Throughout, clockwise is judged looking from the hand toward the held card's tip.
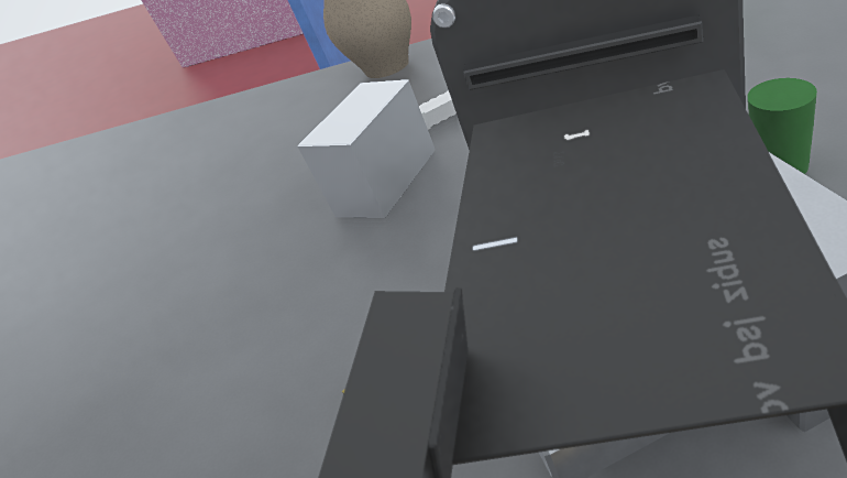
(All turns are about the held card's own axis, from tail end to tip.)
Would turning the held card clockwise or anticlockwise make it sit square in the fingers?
Clockwise
